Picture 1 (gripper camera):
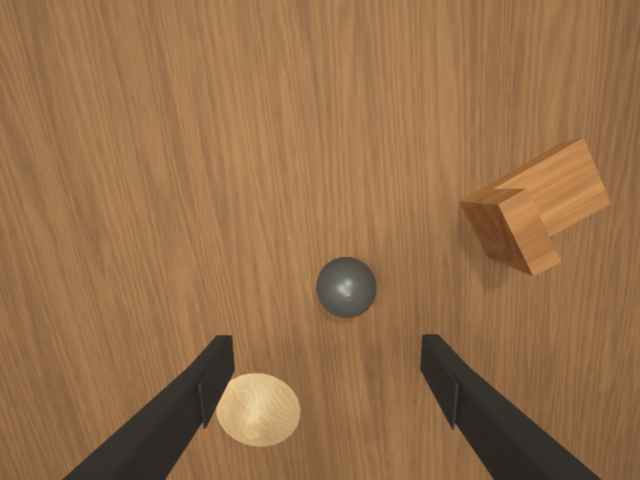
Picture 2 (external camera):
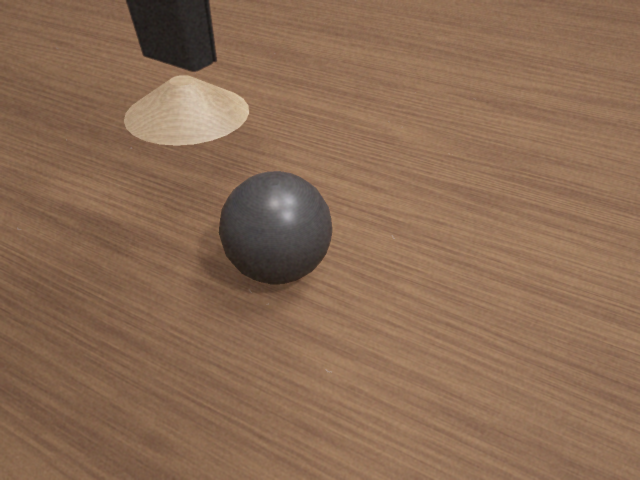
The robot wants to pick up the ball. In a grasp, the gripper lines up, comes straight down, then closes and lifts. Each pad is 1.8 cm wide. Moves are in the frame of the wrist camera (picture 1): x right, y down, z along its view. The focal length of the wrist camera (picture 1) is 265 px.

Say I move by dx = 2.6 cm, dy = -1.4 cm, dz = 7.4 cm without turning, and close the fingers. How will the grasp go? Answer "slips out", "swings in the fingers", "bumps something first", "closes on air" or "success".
success
